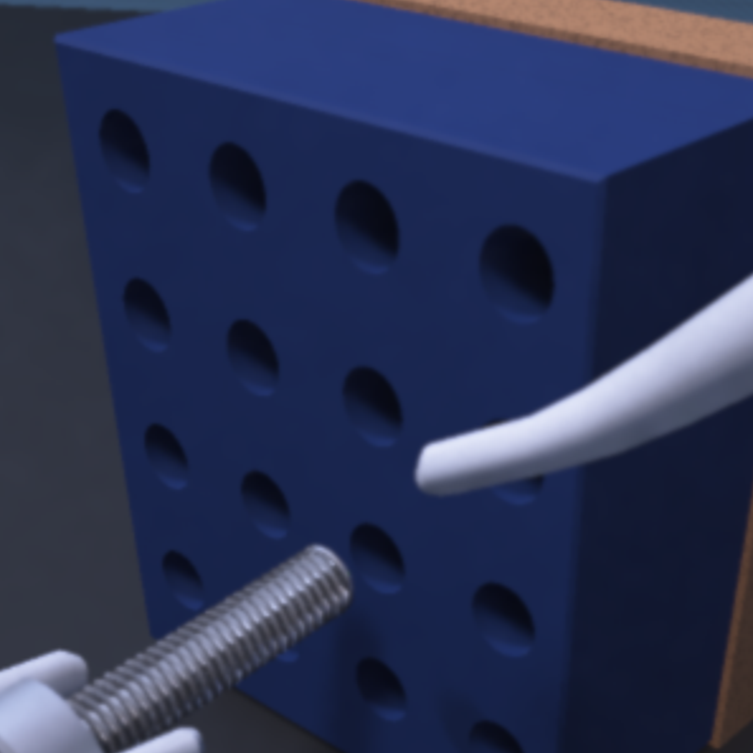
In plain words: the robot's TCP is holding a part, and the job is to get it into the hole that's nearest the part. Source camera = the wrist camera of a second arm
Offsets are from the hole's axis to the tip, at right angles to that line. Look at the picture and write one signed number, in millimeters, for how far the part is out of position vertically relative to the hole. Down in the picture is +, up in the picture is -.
-1.2 mm
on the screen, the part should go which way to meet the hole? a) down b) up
a
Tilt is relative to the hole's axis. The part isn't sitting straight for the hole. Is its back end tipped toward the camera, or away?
Away
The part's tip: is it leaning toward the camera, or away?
toward
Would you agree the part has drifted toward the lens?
No
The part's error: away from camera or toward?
Away from the camera.
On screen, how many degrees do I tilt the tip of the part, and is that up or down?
3°, down
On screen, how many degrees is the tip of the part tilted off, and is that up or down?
3°, up
